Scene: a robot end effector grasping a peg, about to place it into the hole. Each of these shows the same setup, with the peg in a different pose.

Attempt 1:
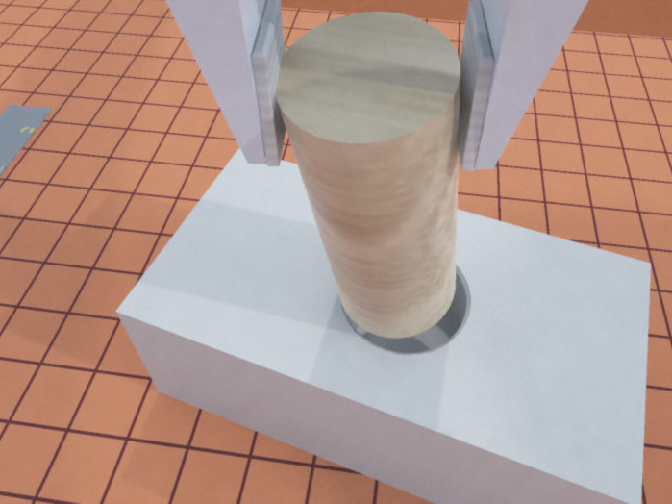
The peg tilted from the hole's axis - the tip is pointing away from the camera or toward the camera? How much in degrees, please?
8° away
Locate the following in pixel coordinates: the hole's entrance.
(405, 293)
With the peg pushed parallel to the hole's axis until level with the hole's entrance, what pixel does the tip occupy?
(395, 293)

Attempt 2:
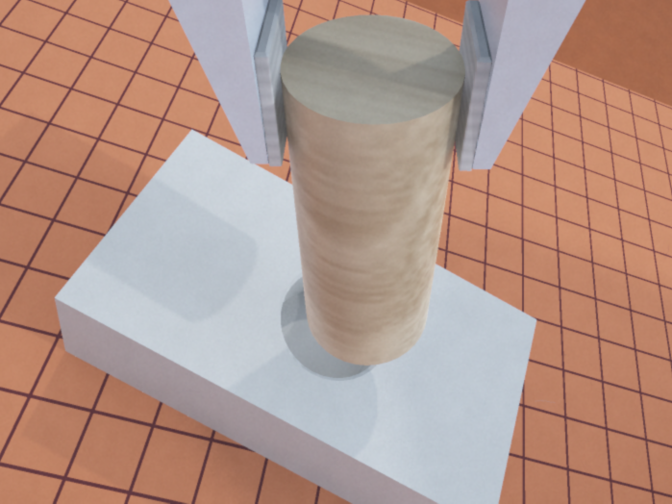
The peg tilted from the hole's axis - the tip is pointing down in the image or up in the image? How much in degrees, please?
11° down
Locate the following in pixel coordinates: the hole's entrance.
(336, 319)
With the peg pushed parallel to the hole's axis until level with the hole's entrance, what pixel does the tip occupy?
(335, 340)

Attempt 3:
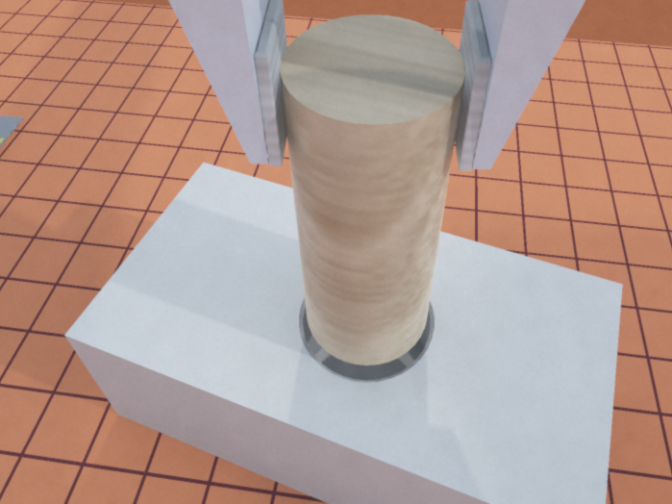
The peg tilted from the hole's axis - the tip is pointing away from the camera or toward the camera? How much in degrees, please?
0°
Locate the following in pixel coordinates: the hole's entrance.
(366, 316)
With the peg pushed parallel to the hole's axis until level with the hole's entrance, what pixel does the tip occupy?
(366, 316)

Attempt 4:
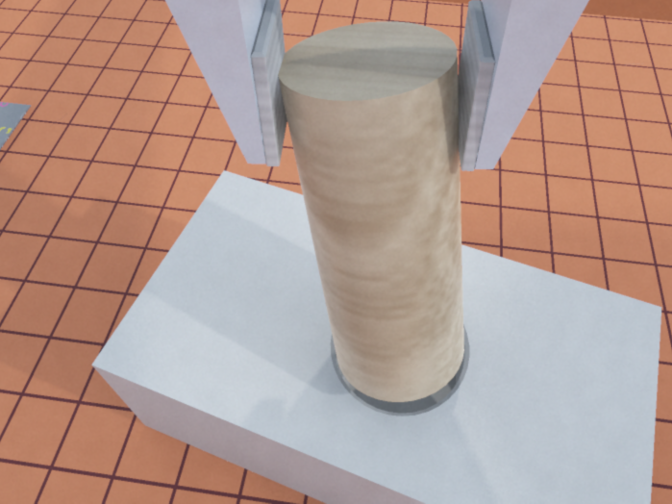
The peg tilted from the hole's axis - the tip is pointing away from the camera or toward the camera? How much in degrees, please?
14° toward
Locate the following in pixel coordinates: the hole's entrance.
(399, 343)
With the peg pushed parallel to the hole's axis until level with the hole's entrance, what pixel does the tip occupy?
(398, 356)

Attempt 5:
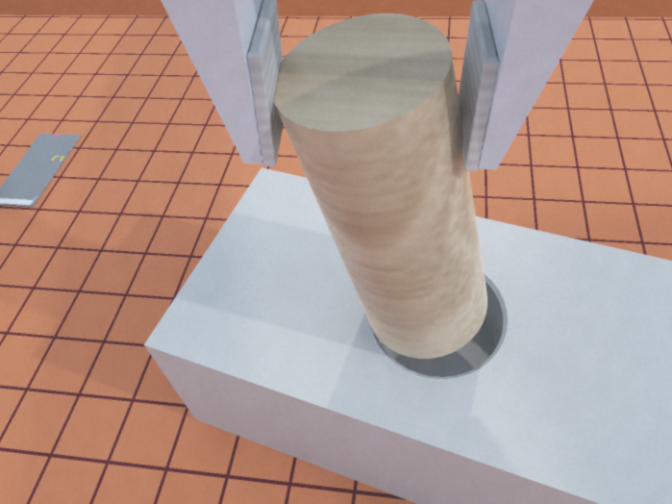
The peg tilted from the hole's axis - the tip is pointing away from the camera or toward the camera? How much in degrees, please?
1° away
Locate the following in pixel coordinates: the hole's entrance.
(438, 313)
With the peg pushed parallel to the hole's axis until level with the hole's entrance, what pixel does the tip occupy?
(426, 310)

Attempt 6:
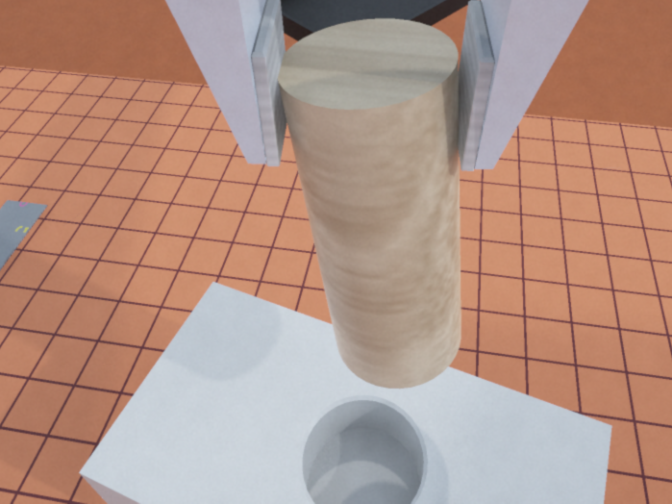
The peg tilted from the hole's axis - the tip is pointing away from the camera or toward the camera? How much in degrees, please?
5° toward
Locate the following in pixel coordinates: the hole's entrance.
(362, 458)
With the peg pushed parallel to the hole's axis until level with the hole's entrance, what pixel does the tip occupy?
(394, 402)

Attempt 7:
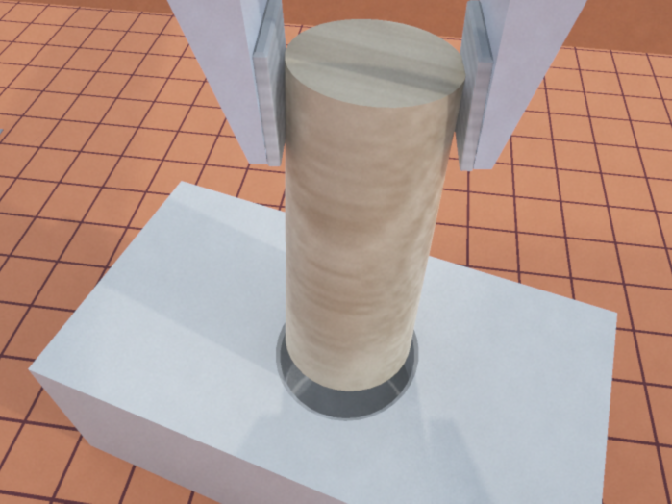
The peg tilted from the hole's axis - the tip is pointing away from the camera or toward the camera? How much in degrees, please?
7° toward
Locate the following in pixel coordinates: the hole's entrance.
(347, 348)
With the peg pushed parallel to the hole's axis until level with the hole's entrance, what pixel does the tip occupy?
(348, 340)

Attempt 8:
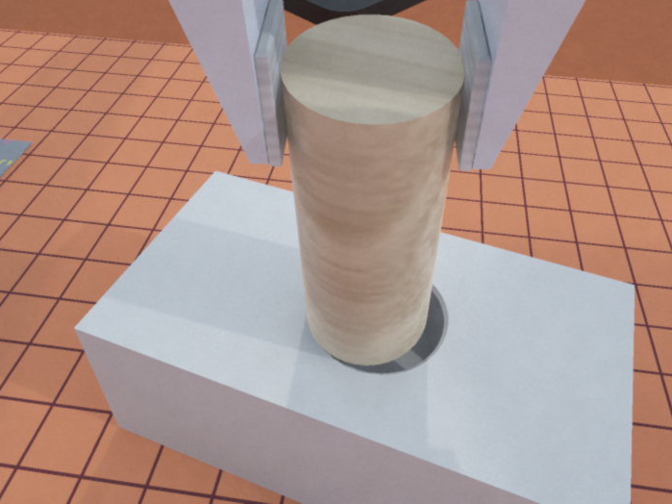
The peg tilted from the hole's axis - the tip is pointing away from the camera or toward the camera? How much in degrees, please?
6° away
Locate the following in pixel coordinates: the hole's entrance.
(380, 313)
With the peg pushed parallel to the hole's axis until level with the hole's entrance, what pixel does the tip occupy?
(366, 313)
